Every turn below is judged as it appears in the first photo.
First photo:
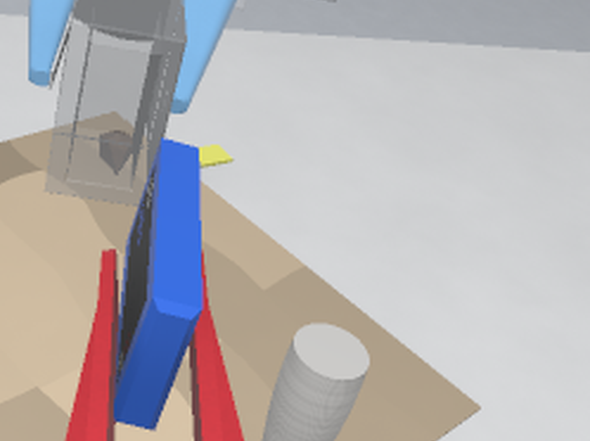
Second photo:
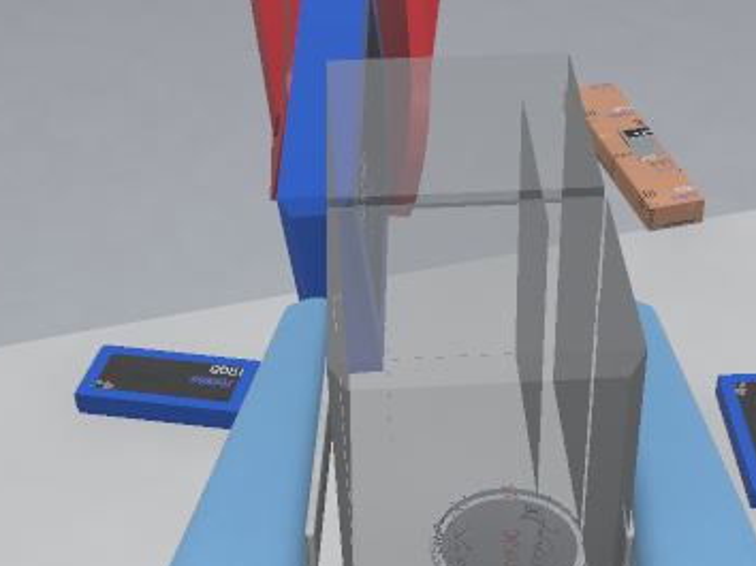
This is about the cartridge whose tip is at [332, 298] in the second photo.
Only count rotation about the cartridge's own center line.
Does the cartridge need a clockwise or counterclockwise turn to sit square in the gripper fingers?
counterclockwise
